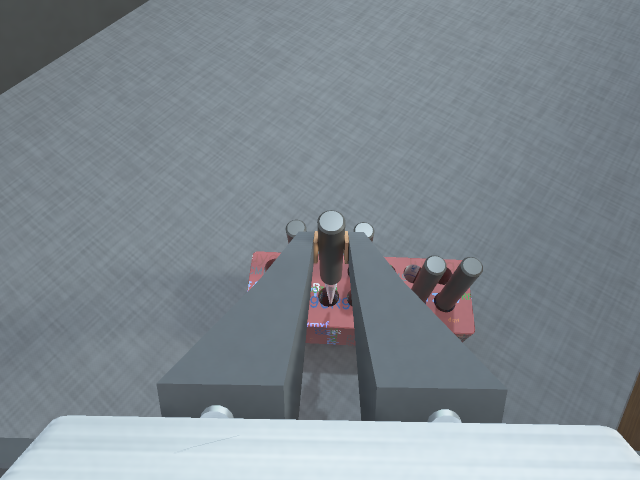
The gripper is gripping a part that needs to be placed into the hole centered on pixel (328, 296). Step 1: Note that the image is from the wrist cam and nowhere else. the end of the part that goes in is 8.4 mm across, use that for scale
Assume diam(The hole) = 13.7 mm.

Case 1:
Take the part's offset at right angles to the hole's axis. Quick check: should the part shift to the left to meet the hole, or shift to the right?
It should shift to the left.
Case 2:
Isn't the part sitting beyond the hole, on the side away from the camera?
No
